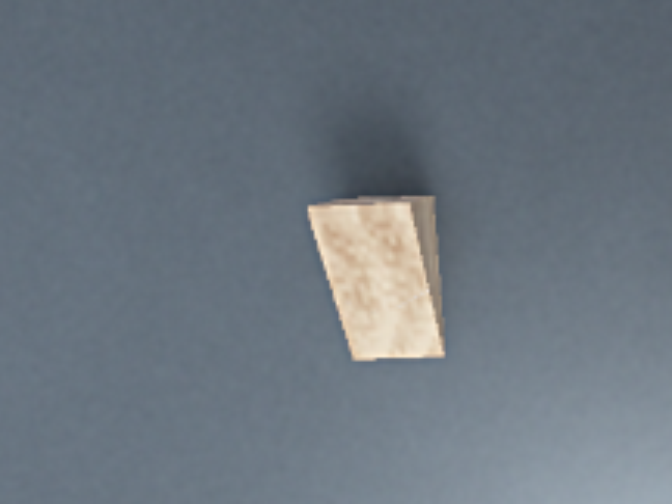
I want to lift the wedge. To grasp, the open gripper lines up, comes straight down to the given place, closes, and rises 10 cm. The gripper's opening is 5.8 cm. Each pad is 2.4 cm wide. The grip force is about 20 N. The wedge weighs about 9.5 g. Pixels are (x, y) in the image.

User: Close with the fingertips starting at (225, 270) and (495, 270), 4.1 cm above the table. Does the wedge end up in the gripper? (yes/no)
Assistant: no
